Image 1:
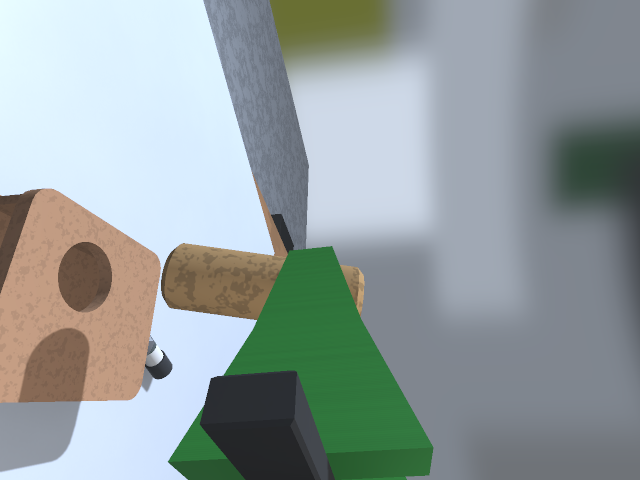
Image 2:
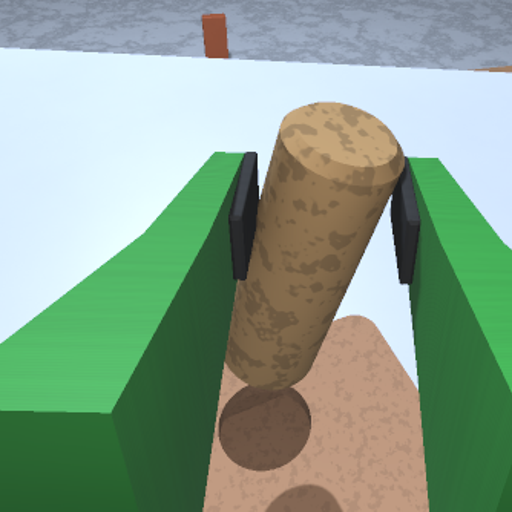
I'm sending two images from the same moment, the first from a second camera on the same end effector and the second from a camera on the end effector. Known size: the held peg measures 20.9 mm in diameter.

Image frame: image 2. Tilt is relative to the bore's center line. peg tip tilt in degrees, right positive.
-14
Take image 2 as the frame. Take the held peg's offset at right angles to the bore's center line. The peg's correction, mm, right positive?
-1 mm
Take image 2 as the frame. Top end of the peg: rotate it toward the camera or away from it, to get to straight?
Away
